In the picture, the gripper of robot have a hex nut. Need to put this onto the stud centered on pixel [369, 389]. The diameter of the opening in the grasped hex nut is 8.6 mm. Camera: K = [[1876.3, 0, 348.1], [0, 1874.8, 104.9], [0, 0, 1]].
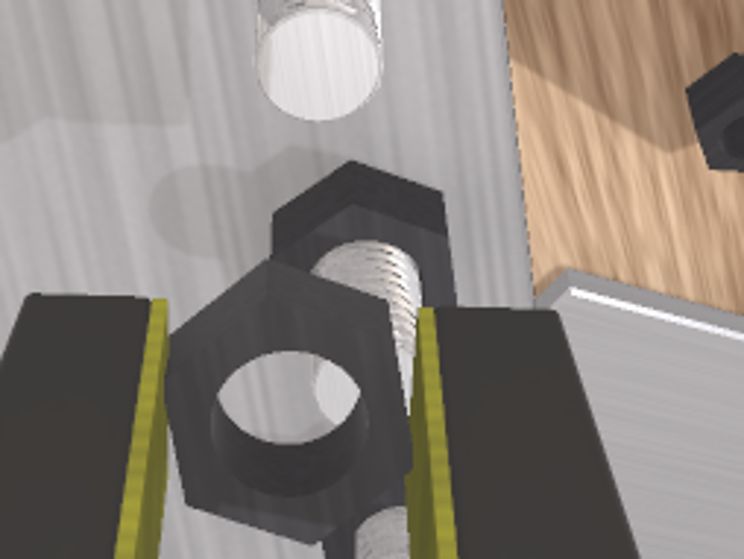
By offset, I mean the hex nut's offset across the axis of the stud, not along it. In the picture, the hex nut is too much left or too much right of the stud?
Too much left
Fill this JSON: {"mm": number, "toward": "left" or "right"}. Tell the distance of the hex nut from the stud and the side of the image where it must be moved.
{"mm": 5.0, "toward": "right"}
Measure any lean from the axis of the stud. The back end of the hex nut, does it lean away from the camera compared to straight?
No
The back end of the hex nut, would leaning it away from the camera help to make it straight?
Yes
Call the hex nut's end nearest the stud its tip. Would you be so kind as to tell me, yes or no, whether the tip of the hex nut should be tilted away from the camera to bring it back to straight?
No
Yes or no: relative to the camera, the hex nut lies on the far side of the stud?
No
